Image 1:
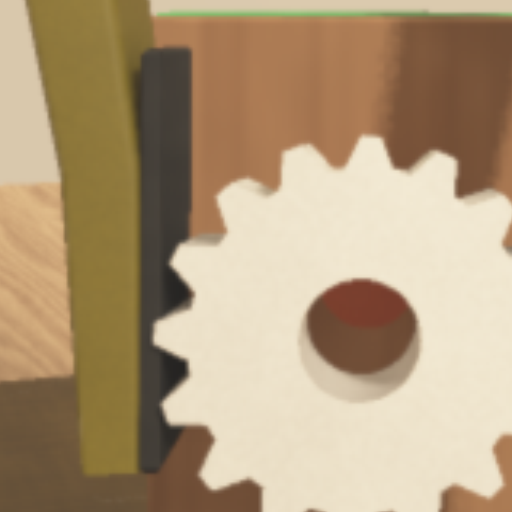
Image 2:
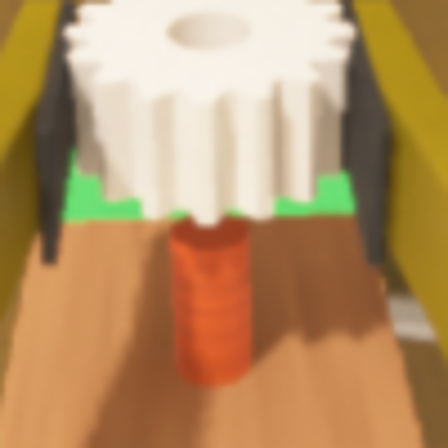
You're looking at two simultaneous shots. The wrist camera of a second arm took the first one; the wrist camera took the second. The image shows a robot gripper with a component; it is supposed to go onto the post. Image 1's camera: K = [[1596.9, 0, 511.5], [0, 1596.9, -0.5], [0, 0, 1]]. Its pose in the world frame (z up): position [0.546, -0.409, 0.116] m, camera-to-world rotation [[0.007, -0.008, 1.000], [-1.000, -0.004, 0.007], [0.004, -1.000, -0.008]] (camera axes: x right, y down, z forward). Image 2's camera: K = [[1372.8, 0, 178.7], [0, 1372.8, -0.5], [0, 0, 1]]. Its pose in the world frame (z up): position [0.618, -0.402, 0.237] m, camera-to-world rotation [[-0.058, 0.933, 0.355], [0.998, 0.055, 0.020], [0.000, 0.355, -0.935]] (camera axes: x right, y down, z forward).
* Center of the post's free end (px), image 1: (368, 279)
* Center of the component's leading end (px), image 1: (362, 318)
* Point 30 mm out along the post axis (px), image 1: (366, 347)
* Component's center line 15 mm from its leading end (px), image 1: (360, 339)
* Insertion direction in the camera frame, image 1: [-0.09, -0.01, 1.00]
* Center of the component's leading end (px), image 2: (211, 143)
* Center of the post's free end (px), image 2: (209, 229)
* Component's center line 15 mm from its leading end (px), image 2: (208, 35)
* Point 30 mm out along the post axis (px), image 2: (202, 5)
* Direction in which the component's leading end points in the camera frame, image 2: [0.03, 0.90, 0.44]
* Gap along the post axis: 11.2 mm
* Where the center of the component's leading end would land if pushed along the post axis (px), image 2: (213, 223)
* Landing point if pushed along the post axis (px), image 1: (362, 295)
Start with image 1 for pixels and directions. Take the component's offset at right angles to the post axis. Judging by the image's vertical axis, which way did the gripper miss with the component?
Down
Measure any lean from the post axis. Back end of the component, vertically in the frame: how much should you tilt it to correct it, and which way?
5.2°, down
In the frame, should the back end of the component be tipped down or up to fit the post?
down
